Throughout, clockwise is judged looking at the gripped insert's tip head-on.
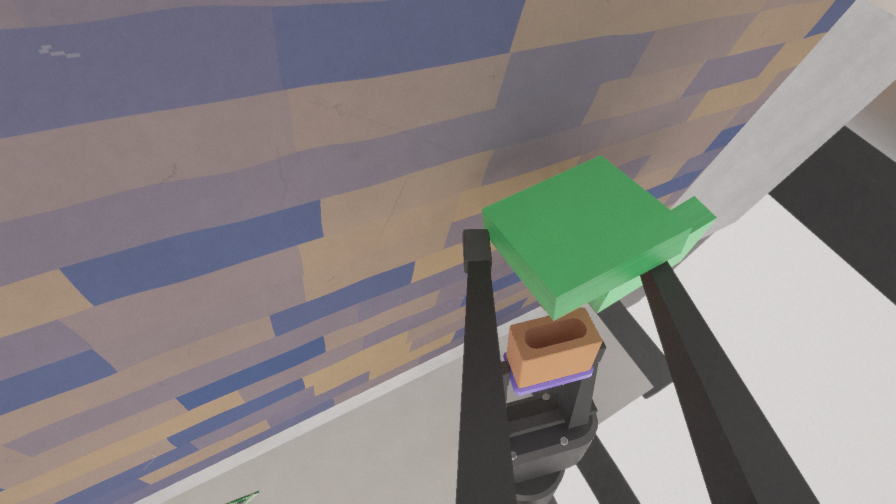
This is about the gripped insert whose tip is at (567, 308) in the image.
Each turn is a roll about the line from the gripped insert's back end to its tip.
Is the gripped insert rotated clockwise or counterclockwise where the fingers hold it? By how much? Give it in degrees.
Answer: Clockwise, 26°
